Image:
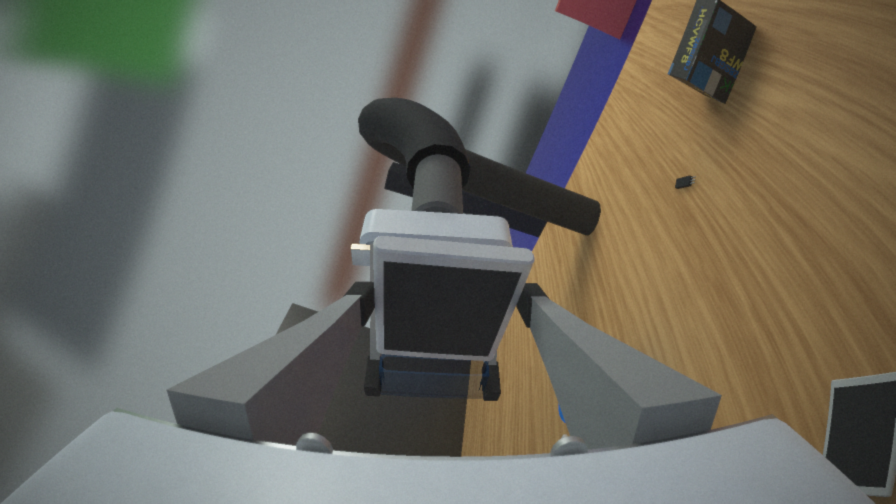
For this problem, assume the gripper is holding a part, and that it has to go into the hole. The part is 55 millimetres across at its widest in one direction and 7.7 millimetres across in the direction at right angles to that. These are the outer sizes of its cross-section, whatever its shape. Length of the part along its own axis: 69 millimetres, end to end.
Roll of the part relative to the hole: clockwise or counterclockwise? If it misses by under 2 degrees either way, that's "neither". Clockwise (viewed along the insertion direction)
neither

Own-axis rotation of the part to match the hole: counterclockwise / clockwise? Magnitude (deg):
0.0 degrees

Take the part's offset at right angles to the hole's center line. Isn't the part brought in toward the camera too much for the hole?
Yes

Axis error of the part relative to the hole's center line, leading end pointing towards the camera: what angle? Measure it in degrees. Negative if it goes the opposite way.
-1.1

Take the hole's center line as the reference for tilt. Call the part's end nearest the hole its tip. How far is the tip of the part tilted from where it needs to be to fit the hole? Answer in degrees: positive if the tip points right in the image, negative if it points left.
-2.3°

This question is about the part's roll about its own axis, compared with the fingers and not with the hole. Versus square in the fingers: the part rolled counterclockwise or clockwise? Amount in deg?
Counterclockwise, 0.2 degrees

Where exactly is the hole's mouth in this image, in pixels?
(434, 365)

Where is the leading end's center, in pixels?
(435, 351)

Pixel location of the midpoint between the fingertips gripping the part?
(446, 295)

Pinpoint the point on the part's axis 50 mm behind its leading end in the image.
(448, 284)

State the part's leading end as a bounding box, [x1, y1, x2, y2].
[379, 342, 491, 360]

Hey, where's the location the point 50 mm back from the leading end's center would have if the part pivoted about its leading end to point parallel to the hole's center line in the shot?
(443, 281)

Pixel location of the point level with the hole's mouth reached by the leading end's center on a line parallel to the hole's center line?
(432, 377)
